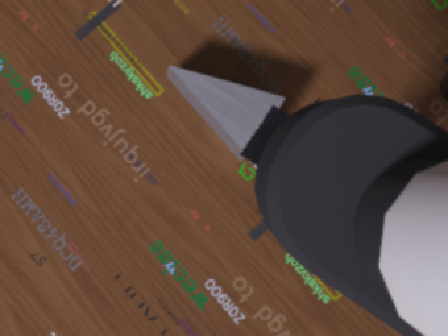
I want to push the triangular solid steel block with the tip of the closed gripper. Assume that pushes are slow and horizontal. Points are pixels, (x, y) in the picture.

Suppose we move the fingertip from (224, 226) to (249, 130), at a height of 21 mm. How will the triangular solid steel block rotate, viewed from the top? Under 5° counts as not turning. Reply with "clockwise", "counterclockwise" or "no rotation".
counterclockwise
